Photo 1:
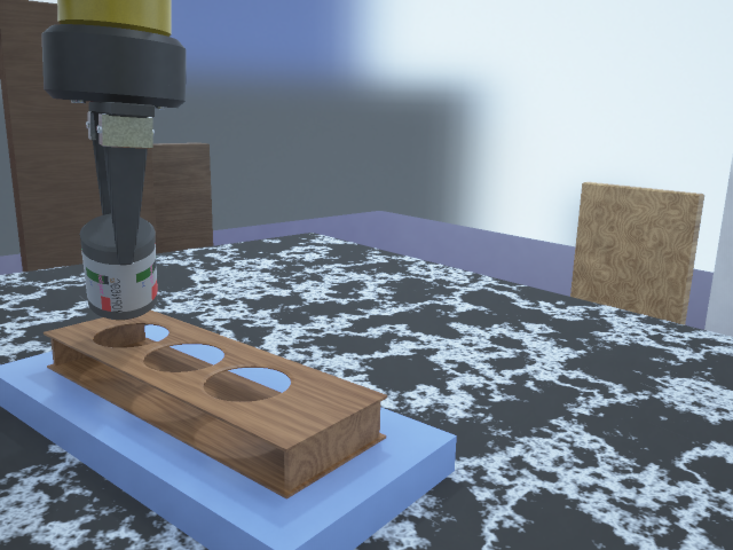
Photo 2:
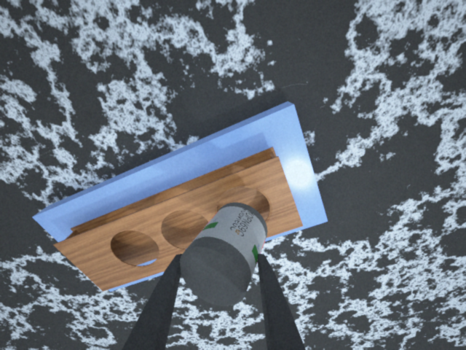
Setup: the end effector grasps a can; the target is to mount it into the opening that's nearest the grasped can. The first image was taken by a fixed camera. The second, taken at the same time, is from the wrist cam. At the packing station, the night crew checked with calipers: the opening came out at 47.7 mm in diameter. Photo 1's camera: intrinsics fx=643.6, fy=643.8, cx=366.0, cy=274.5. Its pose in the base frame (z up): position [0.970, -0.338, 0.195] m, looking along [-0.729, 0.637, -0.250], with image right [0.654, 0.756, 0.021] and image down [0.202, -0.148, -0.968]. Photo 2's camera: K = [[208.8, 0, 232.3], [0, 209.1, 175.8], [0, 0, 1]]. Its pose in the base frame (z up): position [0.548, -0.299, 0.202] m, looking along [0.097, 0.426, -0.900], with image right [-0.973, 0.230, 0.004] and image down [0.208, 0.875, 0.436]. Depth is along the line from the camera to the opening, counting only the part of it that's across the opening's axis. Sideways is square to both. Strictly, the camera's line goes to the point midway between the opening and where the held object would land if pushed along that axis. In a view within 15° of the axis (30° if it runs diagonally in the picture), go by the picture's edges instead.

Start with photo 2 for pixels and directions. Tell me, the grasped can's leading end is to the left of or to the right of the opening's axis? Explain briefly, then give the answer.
Leading end at (241, 225), opening at (243, 211)
Gap along the axis ≈ 23.8 mm
Pushed straight in, it lands at (240, 207)
Its miss has a component of 2.8 px to the left
Scale that way ≈ 1.12 px/mm
Offset = 2.8 / 1.12 = 2.5 mm
Answer: left
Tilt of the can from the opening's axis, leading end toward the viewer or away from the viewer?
away
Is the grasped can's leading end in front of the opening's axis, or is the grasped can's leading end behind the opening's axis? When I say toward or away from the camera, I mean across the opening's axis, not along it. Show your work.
Photo 2: leading end at (241, 225), opening at (243, 211)
Photo 1: leading end at (123, 301), opening at (131, 333)
Let g be the gap along the axis, d the offset away from photo 2's camera, and s the offset to the right in photo 2
s ≈ -2.5 mm
In photo 2 it looks 10.6 mm out along the axis: 0.58 g + 0.81 d + 0.01 s = 10.6
In photo 1 it looks 21.5 mm out along the axis: 0.95 g + 0.06 d + 0.32 s = 21.5
Solving: g = 23.7 mm, d = -3.9 mm
Answer: in front
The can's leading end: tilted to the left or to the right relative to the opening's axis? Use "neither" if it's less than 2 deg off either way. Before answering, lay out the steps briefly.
Leading end at (241, 225)
50 mm back along its center line: (213, 273)
If it were straight, that would be at (245, 281)
The difference has a component of 31.5 px to the left
At about 1.73 px/mm, that's 31.5 / 1.73 = 18.2 mm
Its tail end leans asin(18.2 / 50) = 21° that way, so its leading end points to the right
Answer: right
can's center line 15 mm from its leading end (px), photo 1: (122, 282)
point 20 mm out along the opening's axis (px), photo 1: (129, 304)
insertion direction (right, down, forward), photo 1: [-0.02, 0.97, 0.25]
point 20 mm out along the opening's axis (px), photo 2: (244, 225)
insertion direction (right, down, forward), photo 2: [0.00, -0.44, 0.90]
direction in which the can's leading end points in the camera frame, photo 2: [0.36, -0.37, 0.86]
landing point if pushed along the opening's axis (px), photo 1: (126, 335)
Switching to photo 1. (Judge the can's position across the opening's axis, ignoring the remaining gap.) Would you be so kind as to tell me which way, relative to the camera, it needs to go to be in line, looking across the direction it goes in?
Away from the camera
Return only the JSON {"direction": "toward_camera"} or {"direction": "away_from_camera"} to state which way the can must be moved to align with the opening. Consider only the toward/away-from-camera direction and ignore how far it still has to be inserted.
{"direction": "away_from_camera"}
